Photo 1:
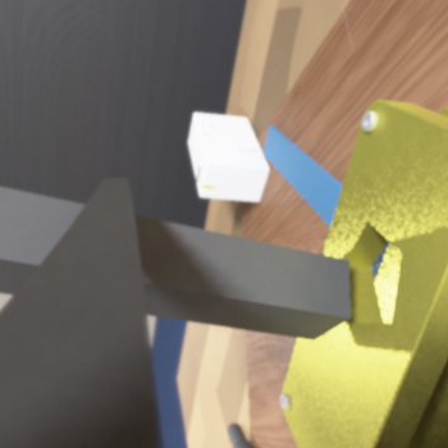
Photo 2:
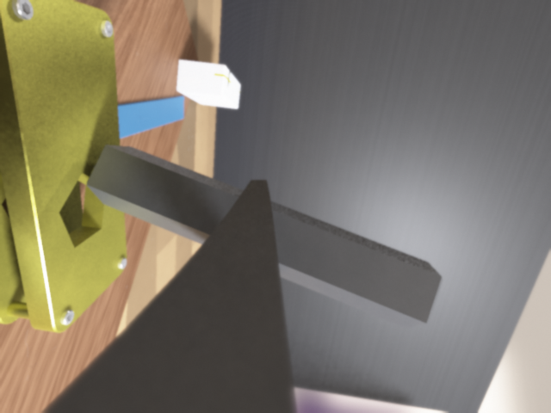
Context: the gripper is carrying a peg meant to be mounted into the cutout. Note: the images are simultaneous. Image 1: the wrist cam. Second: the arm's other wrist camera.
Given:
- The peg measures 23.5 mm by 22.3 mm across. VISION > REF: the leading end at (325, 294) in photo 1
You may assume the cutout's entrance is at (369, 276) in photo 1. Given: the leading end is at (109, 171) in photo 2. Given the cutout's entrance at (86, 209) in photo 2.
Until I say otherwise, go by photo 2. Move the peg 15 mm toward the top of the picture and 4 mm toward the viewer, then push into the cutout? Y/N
No. That move goes the wrong way. Tilt the peg's tail end 13 degrees toward the top of the picture and 3 degrees away from the viewer, pivoting on its leading end. Twist it 24 degrees clockwise, as seen from its tail end. Shift the peg 15 mm toward the bottom of the picture and 4 mm toward the viewer. Then guide it straight in.
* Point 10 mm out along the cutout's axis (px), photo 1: (329, 274)
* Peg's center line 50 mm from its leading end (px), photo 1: (149, 262)
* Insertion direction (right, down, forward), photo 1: [0.99, 0.08, 0.09]
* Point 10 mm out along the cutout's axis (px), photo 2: (113, 213)
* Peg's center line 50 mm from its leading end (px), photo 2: (237, 222)
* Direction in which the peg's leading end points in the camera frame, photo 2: [-0.93, -0.36, 0.10]
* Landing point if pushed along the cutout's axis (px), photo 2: (99, 170)
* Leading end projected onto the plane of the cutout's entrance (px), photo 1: (339, 295)
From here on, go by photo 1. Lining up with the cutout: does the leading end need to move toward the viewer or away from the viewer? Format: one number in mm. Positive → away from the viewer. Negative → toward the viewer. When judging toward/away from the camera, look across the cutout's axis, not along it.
-14
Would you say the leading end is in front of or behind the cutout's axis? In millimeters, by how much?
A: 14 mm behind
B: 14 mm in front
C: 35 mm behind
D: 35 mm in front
A
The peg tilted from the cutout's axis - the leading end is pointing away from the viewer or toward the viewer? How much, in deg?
Away, 12 degrees
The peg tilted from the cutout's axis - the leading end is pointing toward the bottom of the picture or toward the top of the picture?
Down
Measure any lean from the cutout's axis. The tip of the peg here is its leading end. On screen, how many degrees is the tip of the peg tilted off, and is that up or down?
6°, down
